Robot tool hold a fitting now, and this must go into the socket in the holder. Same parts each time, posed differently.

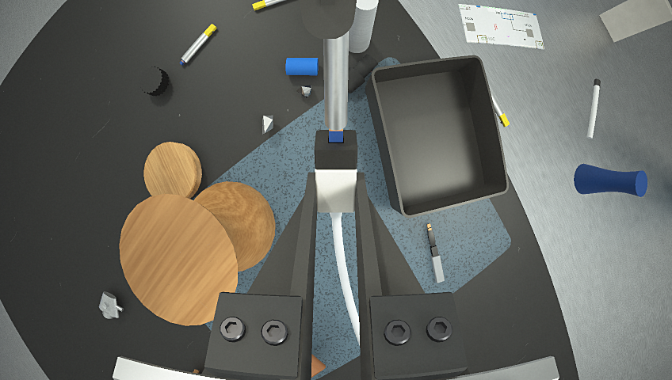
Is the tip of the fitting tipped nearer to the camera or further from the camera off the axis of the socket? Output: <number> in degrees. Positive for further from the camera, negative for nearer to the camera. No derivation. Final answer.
0

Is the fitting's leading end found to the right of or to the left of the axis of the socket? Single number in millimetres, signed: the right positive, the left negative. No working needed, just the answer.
0.0

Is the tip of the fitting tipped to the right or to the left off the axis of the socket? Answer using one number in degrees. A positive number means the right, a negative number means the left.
0

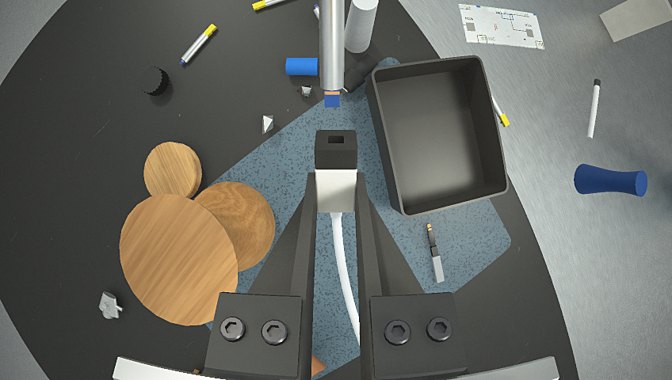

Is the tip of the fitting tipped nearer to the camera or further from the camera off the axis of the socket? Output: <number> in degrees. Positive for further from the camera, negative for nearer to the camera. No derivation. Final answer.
-6

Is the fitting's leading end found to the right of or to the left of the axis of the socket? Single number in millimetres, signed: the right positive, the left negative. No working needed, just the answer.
-1.0

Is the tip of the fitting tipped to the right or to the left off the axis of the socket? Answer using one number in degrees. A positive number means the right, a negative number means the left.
0

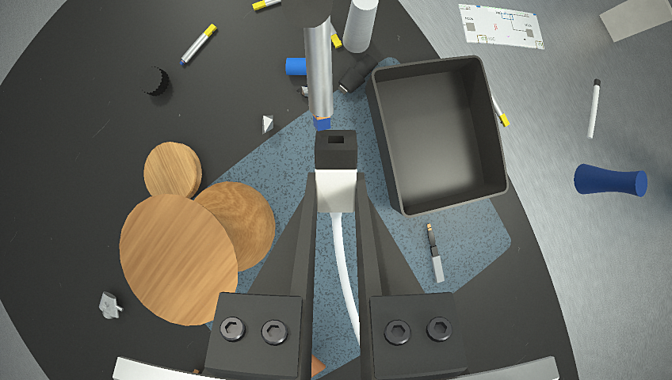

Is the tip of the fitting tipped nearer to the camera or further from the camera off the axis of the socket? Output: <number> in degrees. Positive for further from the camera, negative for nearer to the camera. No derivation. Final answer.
0

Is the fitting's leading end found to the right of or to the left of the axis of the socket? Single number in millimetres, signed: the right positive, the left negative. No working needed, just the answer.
-4.1

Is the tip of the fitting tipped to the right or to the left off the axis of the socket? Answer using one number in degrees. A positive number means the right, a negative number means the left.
2

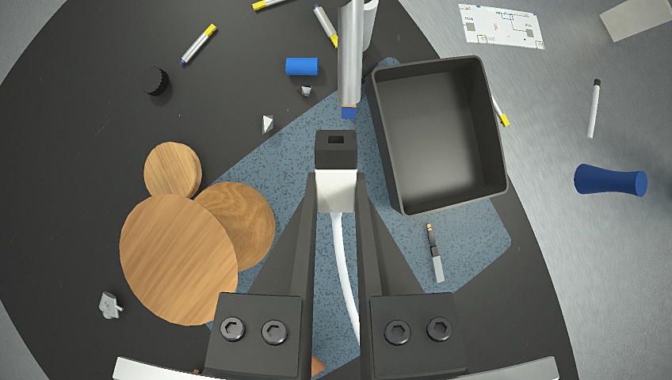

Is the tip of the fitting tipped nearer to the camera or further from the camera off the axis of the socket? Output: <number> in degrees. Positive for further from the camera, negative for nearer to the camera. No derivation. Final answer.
0

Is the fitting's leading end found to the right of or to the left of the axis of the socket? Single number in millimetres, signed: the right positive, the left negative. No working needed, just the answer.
3.5

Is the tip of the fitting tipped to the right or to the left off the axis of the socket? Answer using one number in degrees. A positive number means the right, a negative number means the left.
0

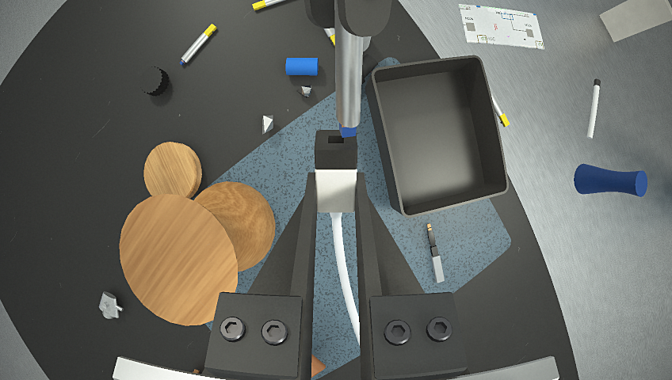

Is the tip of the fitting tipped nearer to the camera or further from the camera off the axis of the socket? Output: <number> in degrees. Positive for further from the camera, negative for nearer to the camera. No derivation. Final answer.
8

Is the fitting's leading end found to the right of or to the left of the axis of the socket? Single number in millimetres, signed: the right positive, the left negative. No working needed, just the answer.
3.3

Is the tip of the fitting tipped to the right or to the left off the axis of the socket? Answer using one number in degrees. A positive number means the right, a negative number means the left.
0

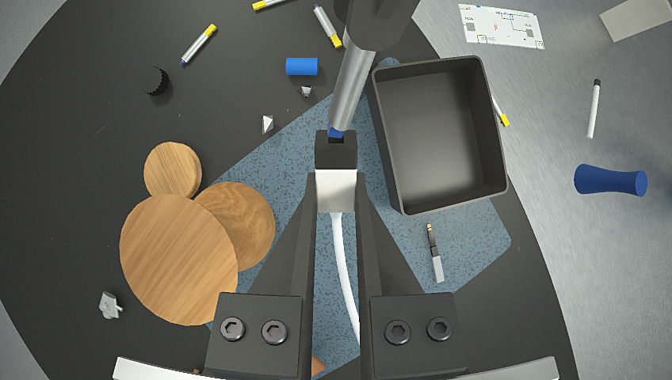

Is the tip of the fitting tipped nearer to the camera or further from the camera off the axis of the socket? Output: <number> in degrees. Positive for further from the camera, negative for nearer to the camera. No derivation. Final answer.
13

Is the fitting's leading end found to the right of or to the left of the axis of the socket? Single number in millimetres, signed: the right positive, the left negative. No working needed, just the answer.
-0.6

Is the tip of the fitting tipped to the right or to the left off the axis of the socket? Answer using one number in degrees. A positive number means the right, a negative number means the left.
-14

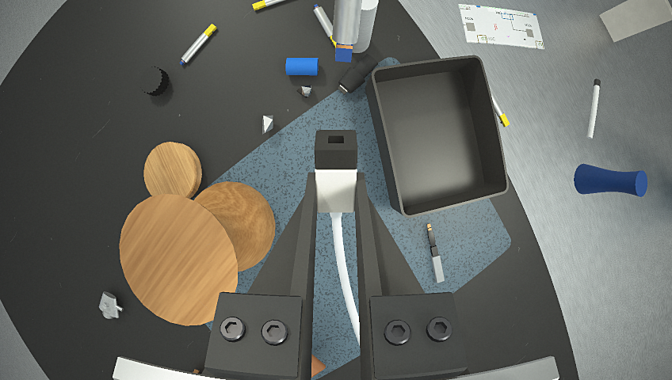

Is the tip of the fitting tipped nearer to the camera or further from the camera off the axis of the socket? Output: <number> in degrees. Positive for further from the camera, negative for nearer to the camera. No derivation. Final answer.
4

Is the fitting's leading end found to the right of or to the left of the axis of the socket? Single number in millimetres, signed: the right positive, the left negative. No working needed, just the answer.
1.8

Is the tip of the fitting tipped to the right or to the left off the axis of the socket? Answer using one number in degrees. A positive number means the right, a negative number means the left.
-4

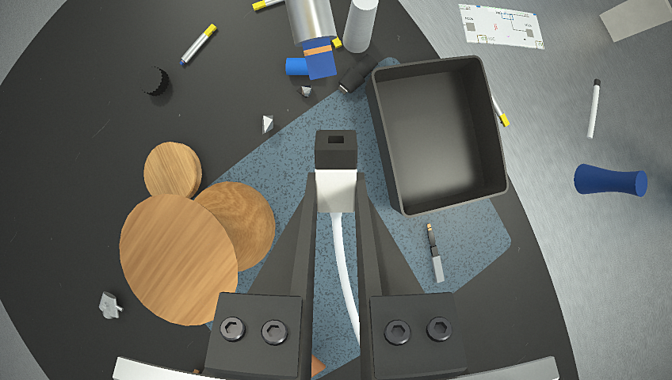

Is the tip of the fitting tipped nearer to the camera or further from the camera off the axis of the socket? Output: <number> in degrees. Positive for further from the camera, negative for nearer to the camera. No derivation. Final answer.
-16

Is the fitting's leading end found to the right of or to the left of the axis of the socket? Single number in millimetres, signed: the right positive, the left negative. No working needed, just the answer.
-2.3

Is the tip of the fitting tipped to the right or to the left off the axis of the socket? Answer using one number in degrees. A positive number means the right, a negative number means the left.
11
